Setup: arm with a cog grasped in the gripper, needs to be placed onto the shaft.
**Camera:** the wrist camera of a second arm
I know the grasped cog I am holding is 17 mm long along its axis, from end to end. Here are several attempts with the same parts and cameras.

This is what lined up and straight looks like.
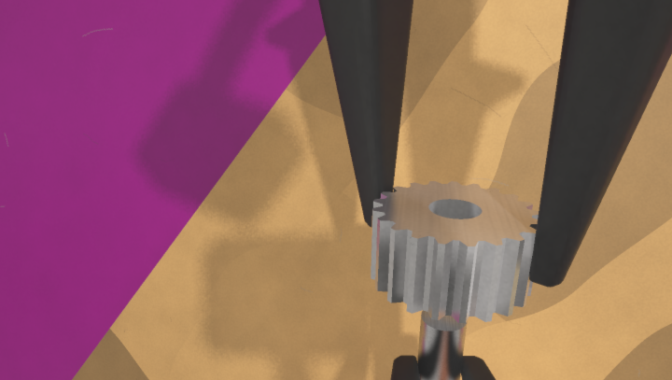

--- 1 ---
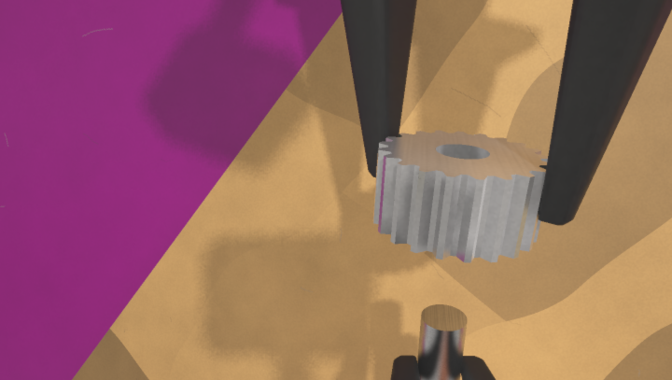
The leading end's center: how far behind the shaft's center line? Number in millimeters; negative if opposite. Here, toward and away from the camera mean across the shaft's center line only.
2.7
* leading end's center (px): [452, 223]

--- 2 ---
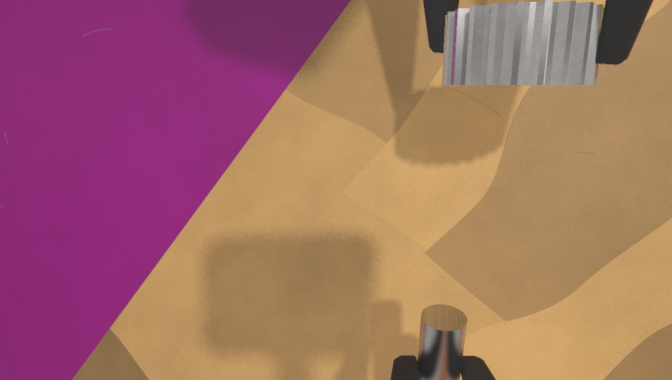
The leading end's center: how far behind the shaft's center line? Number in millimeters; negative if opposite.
31.9
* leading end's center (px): [515, 85]

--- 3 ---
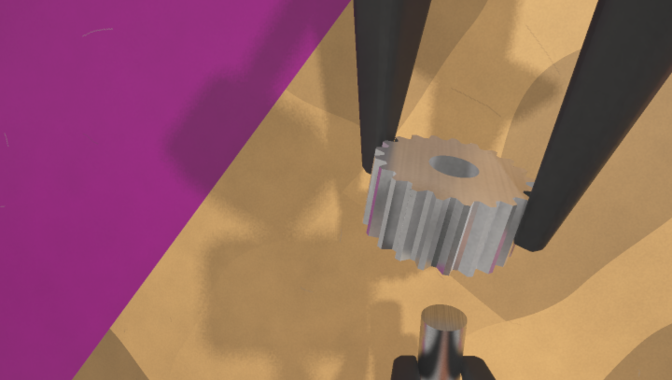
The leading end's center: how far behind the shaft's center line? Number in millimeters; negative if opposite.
8.1
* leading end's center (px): [436, 229]

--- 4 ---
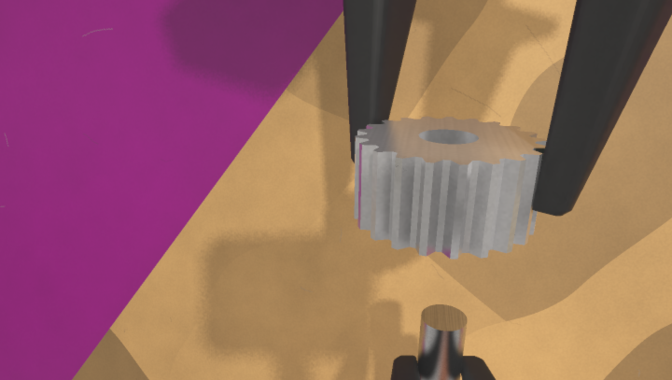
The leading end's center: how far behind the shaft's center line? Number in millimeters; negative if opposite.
-6.7
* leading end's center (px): [441, 217]

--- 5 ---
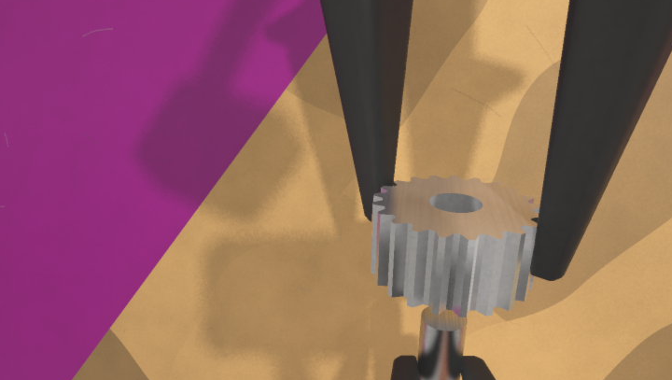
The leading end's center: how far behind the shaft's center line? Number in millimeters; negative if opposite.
0.0
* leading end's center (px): [448, 270]

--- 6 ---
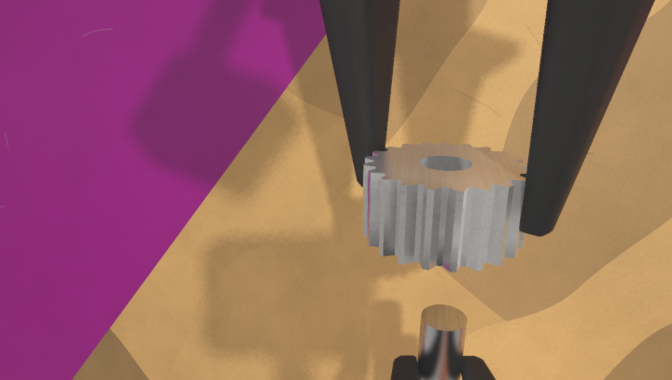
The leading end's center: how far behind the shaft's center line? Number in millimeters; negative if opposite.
3.6
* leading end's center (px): [440, 233]

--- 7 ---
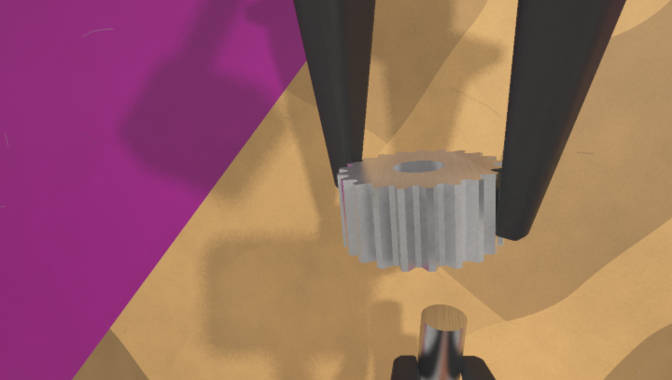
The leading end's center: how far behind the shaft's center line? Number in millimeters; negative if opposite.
1.5
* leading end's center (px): [421, 238]
